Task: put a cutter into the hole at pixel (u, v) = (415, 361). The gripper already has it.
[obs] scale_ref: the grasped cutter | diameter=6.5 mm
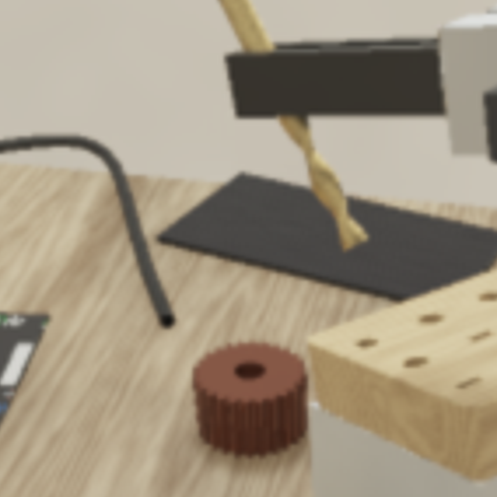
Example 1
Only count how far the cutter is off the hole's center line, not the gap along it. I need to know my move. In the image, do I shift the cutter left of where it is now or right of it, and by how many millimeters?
Right of it, 10.4 mm
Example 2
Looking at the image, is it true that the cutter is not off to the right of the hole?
Yes
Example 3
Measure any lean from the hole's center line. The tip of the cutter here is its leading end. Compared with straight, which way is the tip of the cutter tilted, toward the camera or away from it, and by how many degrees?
Toward the camera, 11°
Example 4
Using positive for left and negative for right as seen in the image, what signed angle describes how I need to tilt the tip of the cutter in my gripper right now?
19°
